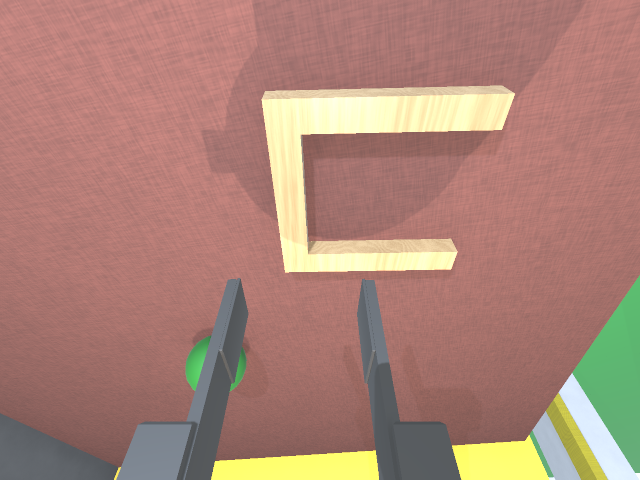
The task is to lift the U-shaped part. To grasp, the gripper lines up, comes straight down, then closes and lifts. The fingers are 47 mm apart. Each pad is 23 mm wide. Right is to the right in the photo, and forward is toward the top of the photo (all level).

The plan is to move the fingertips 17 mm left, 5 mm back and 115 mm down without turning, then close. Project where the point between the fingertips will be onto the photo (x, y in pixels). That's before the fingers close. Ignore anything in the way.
(284, 171)

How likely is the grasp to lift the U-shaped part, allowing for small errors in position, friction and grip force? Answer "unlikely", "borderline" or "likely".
likely

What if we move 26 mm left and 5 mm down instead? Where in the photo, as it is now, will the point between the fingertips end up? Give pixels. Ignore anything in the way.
(241, 288)

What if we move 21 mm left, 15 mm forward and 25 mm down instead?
(255, 230)

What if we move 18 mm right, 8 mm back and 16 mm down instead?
(342, 281)

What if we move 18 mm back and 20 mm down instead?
(305, 287)

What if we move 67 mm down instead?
(306, 204)

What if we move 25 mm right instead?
(362, 296)

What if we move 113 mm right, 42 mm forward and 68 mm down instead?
(534, 132)

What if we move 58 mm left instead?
(160, 297)
